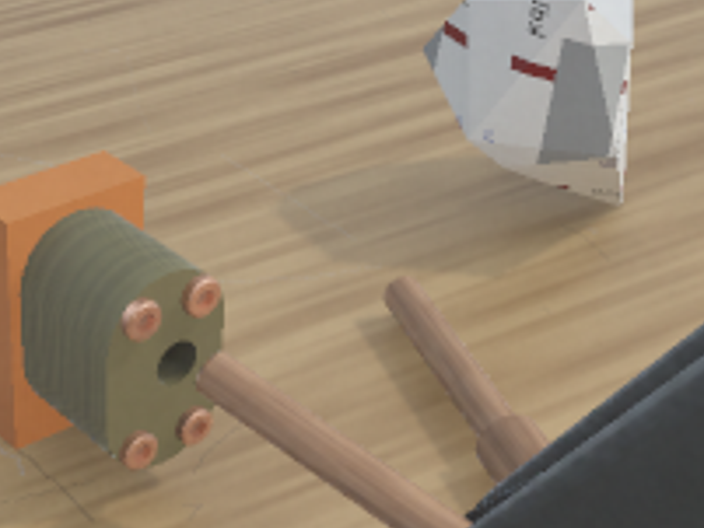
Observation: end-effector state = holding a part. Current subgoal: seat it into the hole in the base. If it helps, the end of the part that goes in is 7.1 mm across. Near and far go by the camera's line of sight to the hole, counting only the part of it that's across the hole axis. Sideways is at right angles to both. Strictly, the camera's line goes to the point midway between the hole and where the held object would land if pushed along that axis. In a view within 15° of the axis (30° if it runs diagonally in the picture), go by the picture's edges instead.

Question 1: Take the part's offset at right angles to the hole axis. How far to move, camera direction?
2.0 mm away from the camera.

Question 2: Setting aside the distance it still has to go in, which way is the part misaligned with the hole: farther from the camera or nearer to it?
Nearer

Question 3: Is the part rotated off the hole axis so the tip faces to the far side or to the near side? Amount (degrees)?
near side, 20 degrees

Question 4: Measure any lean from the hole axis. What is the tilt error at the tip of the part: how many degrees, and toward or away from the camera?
20° toward the camera

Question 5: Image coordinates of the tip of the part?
[207, 369]

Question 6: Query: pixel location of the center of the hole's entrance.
[176, 363]

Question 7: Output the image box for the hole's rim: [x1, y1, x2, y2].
[156, 340, 196, 385]

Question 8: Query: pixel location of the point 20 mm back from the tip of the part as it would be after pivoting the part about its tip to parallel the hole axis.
[298, 434]

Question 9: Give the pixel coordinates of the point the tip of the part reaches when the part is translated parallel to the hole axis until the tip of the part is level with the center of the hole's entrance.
[177, 347]
